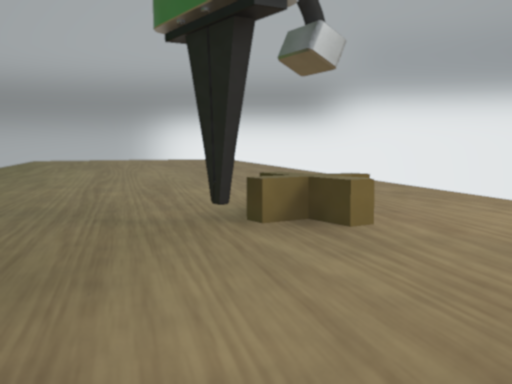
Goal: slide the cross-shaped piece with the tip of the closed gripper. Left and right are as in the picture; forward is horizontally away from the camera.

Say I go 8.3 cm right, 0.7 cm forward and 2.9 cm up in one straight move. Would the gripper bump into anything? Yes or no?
Yes
